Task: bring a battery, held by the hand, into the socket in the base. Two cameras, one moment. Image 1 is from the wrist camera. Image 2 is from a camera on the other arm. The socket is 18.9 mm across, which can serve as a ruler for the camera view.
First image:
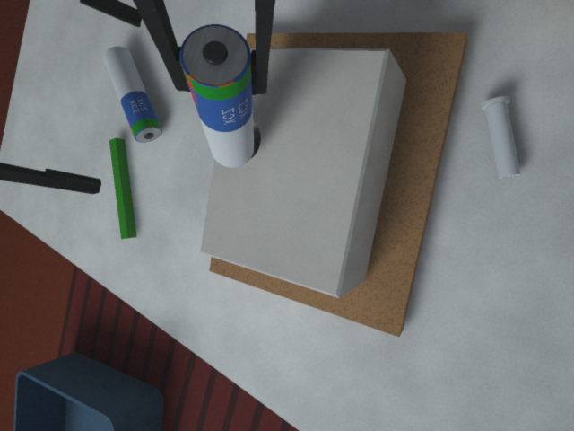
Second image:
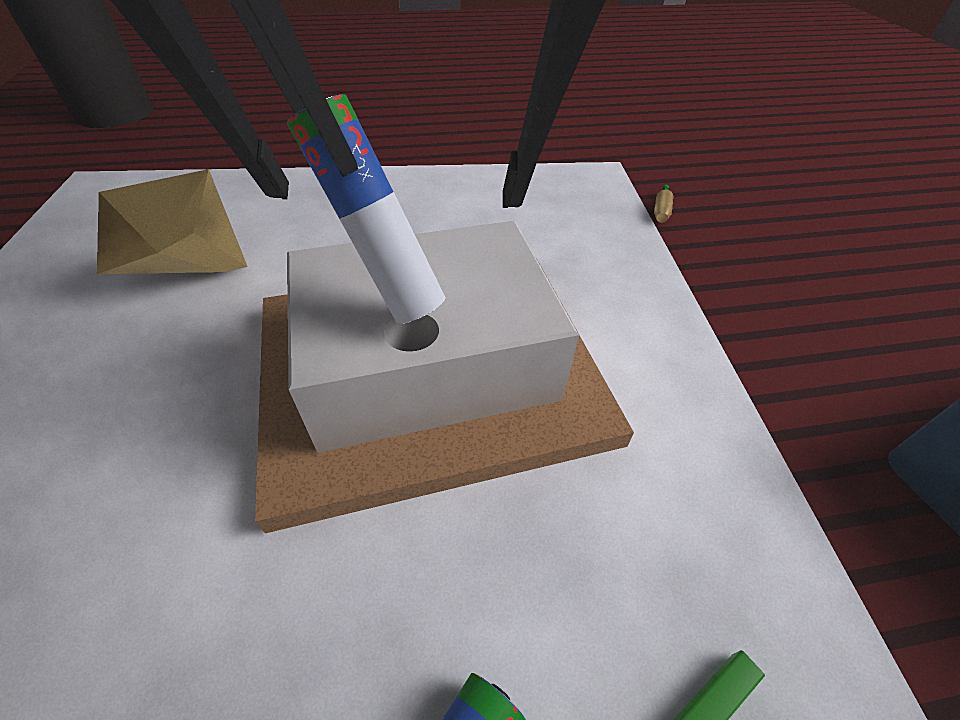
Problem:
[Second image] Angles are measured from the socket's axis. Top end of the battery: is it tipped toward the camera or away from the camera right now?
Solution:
away

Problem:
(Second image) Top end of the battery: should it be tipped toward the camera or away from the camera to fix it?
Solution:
toward

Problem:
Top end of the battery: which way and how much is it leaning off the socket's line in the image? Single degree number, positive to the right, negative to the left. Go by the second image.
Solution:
-21°

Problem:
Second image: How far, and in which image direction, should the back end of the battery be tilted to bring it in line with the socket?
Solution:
21° to the right

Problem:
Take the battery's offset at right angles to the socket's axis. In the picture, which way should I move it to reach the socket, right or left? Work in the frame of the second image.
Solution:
left

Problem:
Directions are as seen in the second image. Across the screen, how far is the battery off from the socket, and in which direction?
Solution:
3.9 mm to the right

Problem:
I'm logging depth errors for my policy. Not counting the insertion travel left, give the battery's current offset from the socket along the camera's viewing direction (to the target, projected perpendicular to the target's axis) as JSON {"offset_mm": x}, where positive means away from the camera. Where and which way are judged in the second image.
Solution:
{"offset_mm": 1.4}

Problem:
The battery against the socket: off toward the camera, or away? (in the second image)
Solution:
away

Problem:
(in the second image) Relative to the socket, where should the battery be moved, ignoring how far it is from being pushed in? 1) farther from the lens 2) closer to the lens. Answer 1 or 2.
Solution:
2
